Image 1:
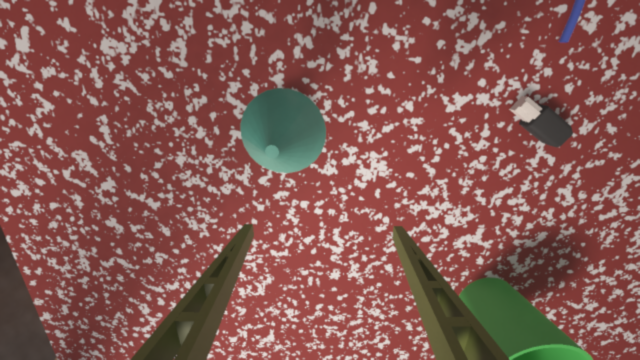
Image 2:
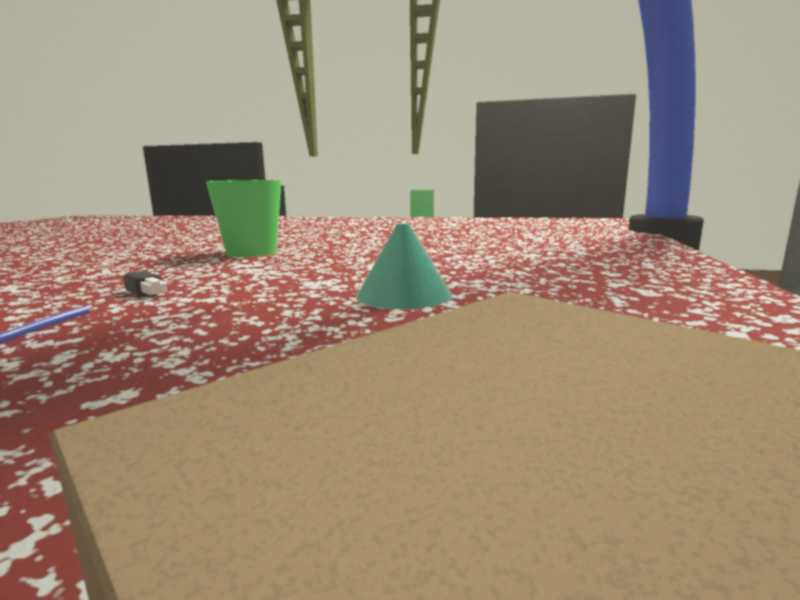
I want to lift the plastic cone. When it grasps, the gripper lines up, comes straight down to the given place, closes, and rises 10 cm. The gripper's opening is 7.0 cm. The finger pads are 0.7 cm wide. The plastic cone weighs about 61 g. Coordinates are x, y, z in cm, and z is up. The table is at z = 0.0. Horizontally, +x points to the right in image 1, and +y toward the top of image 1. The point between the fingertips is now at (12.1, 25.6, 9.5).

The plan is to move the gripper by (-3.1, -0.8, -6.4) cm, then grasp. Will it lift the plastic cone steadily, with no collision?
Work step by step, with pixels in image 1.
Open fingertips: (233, 189) and (329, 191)
Their height above the table: 3.1 cm
Way in: clear.
Between the pads: nothing. They close 1.6 cm to the side of it.
Answer: No

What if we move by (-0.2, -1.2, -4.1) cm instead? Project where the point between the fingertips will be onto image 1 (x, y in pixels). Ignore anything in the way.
(319, 211)

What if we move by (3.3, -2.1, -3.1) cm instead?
(376, 232)
